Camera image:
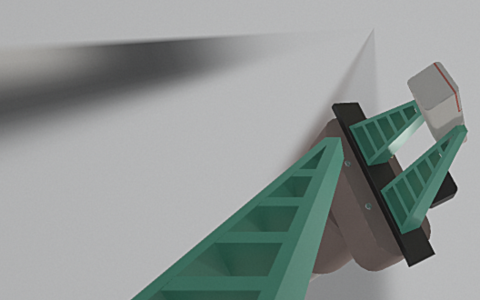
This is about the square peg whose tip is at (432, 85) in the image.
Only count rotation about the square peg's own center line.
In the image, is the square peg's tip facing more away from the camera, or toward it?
Toward
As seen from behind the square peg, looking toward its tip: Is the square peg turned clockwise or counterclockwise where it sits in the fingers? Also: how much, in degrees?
Clockwise, 5 deg
